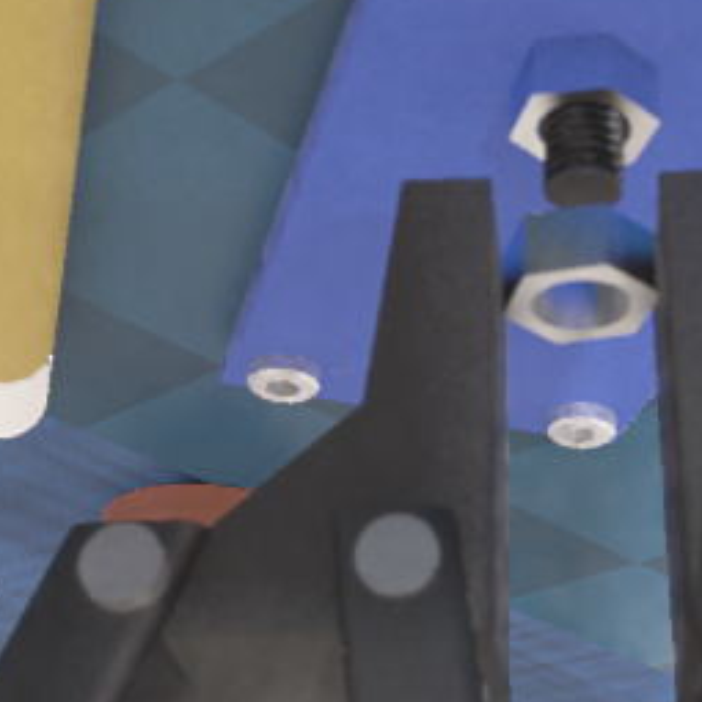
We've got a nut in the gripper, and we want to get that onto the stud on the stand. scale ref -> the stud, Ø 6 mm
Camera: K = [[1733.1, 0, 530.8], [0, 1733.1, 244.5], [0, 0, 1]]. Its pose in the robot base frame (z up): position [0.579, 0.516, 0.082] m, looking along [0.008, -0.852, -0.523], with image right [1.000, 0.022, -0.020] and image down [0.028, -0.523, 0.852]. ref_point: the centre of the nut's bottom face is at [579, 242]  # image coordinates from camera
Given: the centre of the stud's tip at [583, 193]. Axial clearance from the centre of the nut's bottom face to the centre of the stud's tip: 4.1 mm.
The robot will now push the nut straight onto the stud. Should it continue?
Yes. It's lined up and straight, so push it straight on.
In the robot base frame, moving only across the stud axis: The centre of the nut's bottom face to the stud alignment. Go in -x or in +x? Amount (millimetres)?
+x, 0.3 mm
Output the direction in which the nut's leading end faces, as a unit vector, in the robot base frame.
[-0.03, 0.00, -1.00]
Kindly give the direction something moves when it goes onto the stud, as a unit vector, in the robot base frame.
[0.00, 0.00, -1.00]
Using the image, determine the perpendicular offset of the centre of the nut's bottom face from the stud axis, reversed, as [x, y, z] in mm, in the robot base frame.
[0.3, 0.0, 0.0]
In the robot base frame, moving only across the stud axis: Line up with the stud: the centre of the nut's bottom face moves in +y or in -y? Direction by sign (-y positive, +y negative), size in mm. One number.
0.0
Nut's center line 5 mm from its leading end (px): [581, 304]
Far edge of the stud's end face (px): [583, 215]
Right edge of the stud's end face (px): [624, 193]
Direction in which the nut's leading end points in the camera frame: [-0.01, -0.85, 0.53]
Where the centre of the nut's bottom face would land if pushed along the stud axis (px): [579, 193]
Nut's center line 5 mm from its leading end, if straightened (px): [578, 304]
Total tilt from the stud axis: 2 degrees
